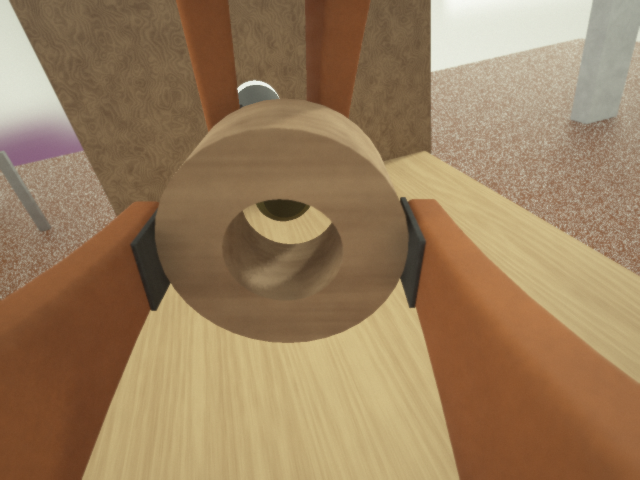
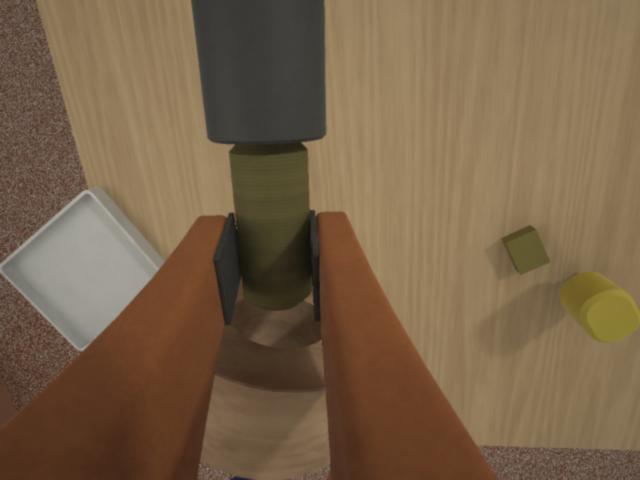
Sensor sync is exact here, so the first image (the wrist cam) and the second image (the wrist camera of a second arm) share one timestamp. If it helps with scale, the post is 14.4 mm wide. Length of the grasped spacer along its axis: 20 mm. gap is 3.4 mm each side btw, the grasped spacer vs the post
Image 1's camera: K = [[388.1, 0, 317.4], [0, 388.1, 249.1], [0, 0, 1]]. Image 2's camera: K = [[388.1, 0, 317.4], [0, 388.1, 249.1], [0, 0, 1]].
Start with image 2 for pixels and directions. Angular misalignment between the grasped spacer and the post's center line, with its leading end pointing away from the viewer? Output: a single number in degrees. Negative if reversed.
-1
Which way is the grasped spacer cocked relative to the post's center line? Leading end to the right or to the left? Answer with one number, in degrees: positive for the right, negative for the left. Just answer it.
11
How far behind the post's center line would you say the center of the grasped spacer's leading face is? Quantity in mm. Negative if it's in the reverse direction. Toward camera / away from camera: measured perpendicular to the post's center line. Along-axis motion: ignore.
-1
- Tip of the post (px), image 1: [285, 197]
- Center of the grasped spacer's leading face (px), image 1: [289, 203]
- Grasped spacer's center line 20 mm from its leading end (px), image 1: [283, 252]
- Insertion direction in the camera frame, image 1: [-0.20, -0.52, 0.83]
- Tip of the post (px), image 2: [278, 298]
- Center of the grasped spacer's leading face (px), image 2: [280, 318]
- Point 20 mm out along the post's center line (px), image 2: [283, 375]
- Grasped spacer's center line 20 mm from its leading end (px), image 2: [268, 391]
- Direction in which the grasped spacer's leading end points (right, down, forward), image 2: [0.17, -0.92, -0.35]
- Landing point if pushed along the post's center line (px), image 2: [279, 299]
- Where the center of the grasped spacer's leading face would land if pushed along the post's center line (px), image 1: [286, 195]
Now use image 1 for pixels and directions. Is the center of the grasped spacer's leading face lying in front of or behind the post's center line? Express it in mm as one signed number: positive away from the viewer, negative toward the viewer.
-1
